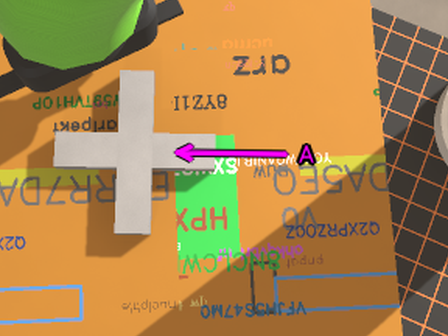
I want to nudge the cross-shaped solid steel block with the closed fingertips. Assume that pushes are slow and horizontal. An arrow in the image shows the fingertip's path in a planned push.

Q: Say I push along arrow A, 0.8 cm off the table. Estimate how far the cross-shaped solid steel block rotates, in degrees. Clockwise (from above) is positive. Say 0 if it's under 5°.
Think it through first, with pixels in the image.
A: The push goes from (285, 154) to (178, 152).
In the image, it goes mostly left.
The center of mass is at (135, 151).
The push's line passes through the center of mass.
Pushing left, through the center of mass, slides it with almost no turn.
Answer: 0
